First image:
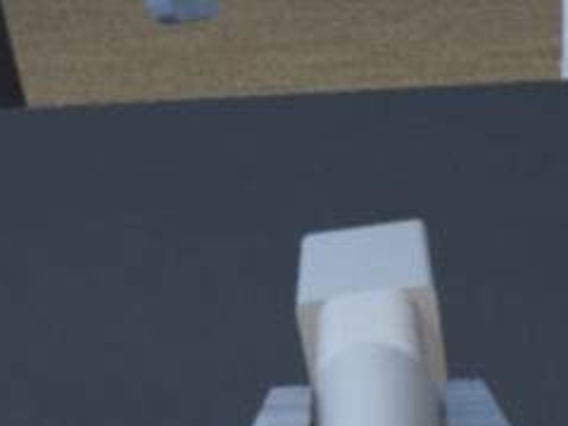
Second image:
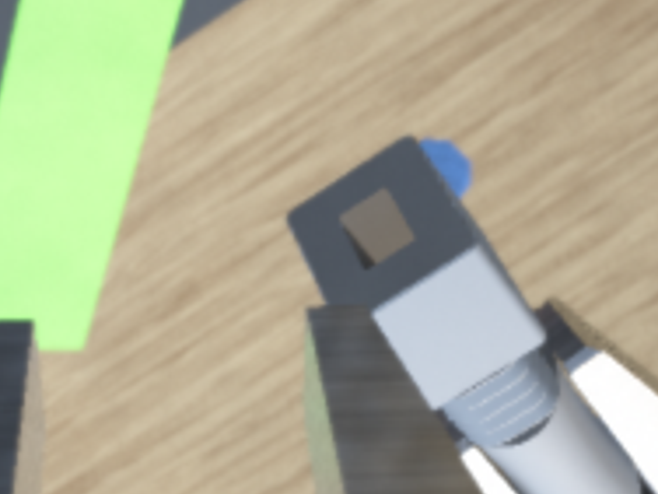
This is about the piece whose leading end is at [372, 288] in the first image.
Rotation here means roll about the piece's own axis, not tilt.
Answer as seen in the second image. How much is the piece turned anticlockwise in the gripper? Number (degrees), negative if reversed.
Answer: -6
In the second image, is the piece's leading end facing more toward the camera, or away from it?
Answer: toward
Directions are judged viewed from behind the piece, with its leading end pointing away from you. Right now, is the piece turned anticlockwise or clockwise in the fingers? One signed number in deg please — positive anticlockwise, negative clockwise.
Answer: 6
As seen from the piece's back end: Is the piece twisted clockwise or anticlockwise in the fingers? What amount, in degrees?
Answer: 6° anticlockwise
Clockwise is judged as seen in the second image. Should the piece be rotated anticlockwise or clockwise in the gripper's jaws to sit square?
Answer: anticlockwise
